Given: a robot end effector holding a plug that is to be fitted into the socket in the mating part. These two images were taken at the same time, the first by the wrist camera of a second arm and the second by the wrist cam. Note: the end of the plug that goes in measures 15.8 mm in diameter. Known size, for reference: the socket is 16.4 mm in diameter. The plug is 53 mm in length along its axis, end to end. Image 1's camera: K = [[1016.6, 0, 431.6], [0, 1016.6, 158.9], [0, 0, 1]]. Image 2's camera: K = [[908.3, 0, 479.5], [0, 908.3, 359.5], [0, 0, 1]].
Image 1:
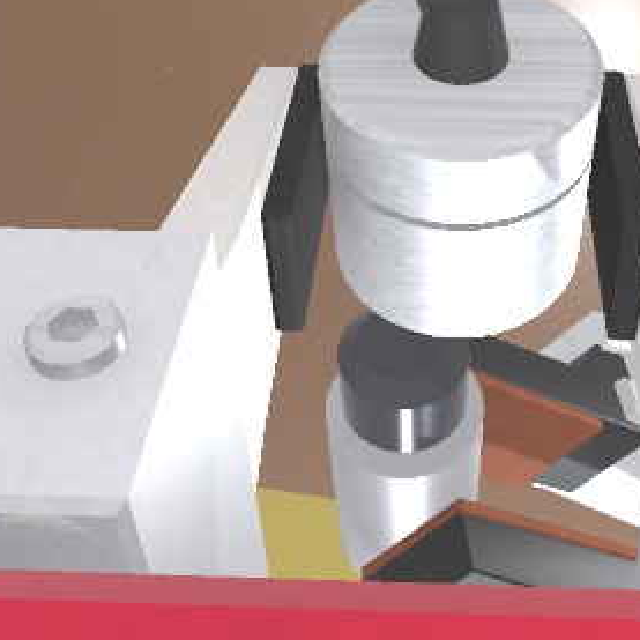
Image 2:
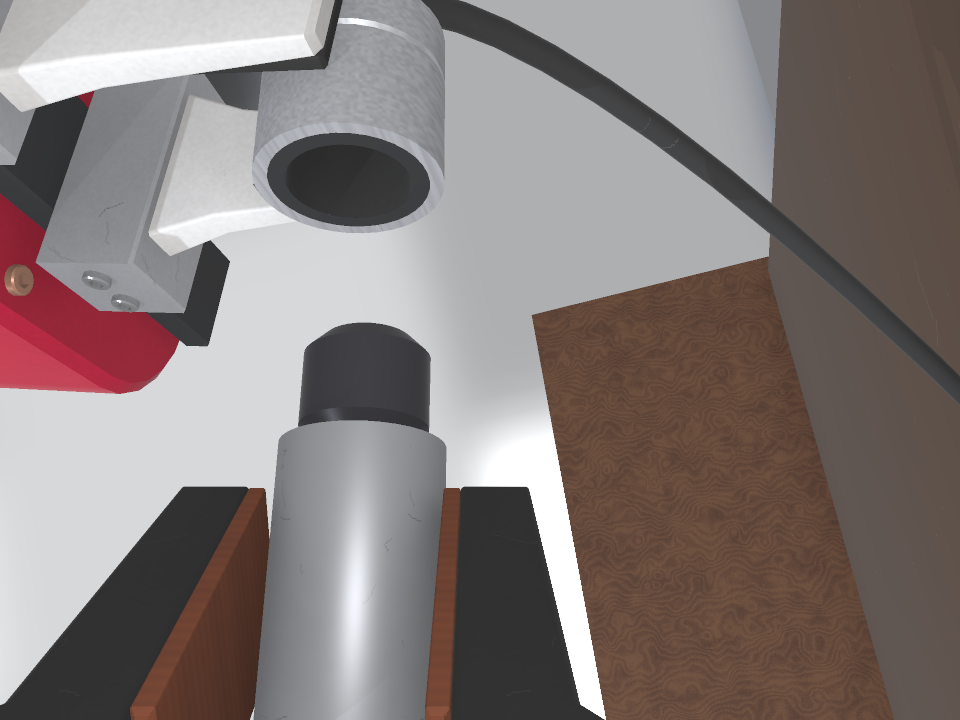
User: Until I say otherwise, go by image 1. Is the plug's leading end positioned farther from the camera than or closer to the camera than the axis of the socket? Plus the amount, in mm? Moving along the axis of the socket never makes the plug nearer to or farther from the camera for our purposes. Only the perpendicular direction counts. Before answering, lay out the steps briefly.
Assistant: Image 1: tip at (403, 339), socket at (456, 238)
Image 2: tip at (368, 341), socket at (349, 183)
Let g be the gap along the axis, d the offset away from image 1's camera, and s the offset to the right in image 1
s ≈ -5.9 mm
In image 1 it looks 12.0 mm out along the axis: 0.66 g - 0.75 d - 0.03 s = 12.0
In image 2 it looks 3.5 mm across the axis (right is positive): 0.95 d - 0.31 s = 3.5
Solving: g = 19.9 mm, d = 1.8 mm
Answer: Farther, 1.8 mm
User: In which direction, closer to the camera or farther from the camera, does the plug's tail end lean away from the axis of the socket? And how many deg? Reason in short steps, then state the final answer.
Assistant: Tip at (403, 339)
30 mm back along its center line: (406, 470)
If it were straight, that would be at (408, 468)
The difference has a component of 2.7 px closer to the camera
At about 6.68 px/mm, that's 2.7 / 6.68 = 0.4 mm
Its tail end leans asin(0.4 / 30) = 1° that way, so its tip points farther from the camera
Answer: Closer, 1°
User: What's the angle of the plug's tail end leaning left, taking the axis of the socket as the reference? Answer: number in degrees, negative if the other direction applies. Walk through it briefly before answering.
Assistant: Tip at (403, 339)
30 mm back along its center line: (406, 470)
If it were straight, that would be at (408, 468)
The difference has a component of 1.8 px left
At about 7.27 px/mm, that's 1.8 / 7.27 = 0.2 mm
Its tail end leans asin(0.2 / 30) = 0° that way
Answer: 0
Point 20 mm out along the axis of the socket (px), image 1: (454, 352)
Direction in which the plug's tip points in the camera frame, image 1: [0.01, -0.72, -0.69]
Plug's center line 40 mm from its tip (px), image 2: (351, 676)
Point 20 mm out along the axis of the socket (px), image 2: (341, 322)
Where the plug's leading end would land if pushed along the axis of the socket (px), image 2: (374, 207)
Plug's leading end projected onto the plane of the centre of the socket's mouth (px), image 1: (398, 226)
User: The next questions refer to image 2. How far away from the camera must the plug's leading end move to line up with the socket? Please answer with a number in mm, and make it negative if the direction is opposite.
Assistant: -5.2
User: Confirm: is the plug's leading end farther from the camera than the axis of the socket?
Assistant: Yes
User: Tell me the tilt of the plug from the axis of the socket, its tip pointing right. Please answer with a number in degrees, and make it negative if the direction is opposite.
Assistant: 1
